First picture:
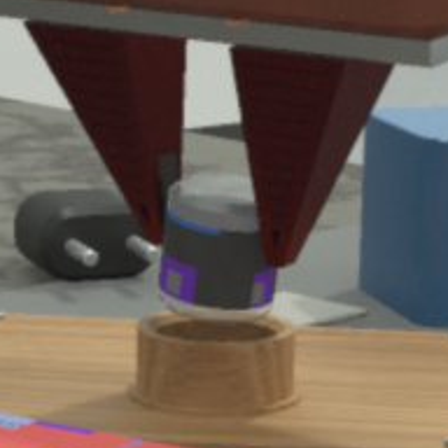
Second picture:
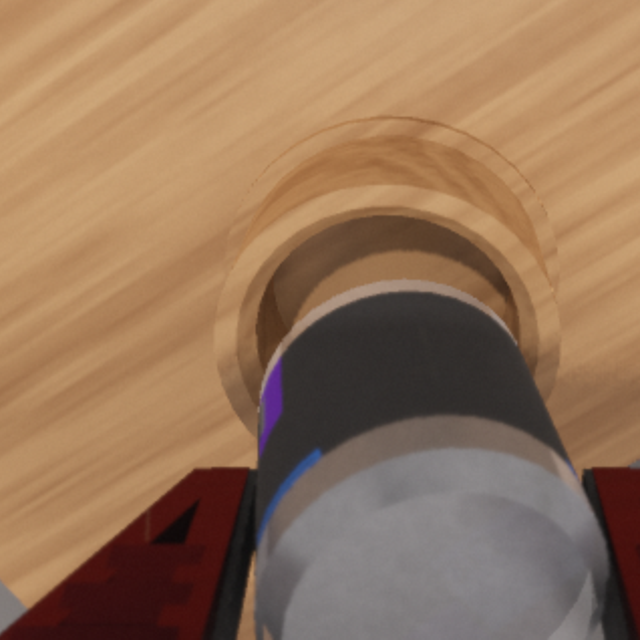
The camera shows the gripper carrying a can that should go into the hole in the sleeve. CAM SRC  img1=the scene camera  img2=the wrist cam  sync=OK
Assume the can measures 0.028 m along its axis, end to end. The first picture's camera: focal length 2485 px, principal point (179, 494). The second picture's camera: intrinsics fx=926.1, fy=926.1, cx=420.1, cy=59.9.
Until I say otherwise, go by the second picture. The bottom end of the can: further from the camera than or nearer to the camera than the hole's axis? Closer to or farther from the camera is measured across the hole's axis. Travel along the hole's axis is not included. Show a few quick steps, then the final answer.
The second picture: leading end at (393, 388), hole at (387, 346)
The first picture: leading end at (213, 307), hole at (216, 326)
Let g be the gap along the axis, d the offset away from the second picture's camera, and s the offset to the right in the second picture
s ≈ 0.8 mm
In the second picture it looks 4.0 mm out along the axis: 0.52 g + 0.85 d - 0.01 s = 4.0
In the first picture it looks 4.2 mm out along the axis: 0.97 g - 0.17 d - 0.16 s = 4.2
Solving: g = 4.8 mm, d = 1.8 mm
=> Further

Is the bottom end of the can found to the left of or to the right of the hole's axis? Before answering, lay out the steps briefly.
Leading end at (393, 388), hole at (387, 346)
Gap along the axis ≈ 4.8 mm
Pushed straight in, it lands at (394, 362)
Its miss has a component of 7.5 px to the right
Scale that way ≈ 9.43 px/mm
Offset = 7.5 / 9.43 = 0.8 mm
=> Right

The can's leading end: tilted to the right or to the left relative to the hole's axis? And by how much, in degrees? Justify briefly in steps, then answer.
Leading end at (393, 388)
20 mm back along its center line: (423, 537)
If it were straight, that would be at (385, 536)
The difference has a component of 37.4 px to the right
At about 12.41 px/mm, that's 37.4 / 12.41 = 3.0 mm
Its tail end leans asin(3.0 / 20) = 9° that way, so its leading end points to the left
=> Left, 9°

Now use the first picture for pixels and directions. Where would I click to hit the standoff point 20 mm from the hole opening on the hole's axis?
(217, 240)

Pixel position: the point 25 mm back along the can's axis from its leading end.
(227, 203)

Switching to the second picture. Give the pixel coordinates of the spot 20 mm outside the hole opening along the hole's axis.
(379, 475)

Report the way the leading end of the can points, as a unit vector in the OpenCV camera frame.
[-0.15, -0.26, 0.95]

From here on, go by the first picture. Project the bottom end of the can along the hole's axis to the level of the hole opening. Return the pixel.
(213, 327)
